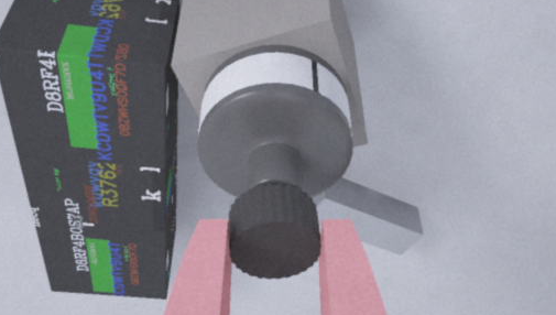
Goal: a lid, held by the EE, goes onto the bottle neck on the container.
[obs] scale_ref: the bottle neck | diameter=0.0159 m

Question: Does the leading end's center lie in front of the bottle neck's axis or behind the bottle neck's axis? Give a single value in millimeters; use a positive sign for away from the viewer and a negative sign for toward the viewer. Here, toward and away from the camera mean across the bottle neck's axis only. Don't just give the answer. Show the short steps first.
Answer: Leading end at (272, 214), bottle neck at (275, 200)
Gap along the axis ≈ 7.8 mm
Pushed straight on, it lands at (273, 192)
Its miss has a component of 7.5 px toward the viewer
Scale that way ≈ 2.58 px/mm
Offset = 7.5 / 2.58 = 2.9 mm
Final answer: -2.9
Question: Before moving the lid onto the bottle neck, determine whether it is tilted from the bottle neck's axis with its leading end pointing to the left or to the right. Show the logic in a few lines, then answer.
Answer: Leading end at (272, 214)
10 mm back along its center line: (275, 245)
If it were straight, that would be at (272, 245)
The difference has a component of 2.3 px to the right
At about 4.06 px/mm, that's 2.3 / 4.06 = 0.6 mm
Its back end leans asin(0.6 / 10) = 3° that way, so its leading end points to the left
Final answer: left
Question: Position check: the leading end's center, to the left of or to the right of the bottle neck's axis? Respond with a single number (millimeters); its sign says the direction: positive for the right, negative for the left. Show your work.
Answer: Leading end at (272, 214), bottle neck at (275, 200)
Gap along the axis ≈ 7.8 mm
Pushed straight on, it lands at (273, 192)
Its miss has a component of 2.3 px to the left
Scale that way ≈ 3.76 px/mm
Offset = 2.3 / 3.76 = 0.6 mm
Final answer: -0.6
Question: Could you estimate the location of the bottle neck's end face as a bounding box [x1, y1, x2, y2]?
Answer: [245, 179, 304, 219]
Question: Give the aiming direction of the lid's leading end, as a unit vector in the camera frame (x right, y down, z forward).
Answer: [-0.06, -0.76, 0.65]
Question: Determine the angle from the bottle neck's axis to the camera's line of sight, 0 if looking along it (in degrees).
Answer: 47
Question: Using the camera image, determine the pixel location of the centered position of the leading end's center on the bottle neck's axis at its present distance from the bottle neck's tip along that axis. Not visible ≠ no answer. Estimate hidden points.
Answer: (275, 222)
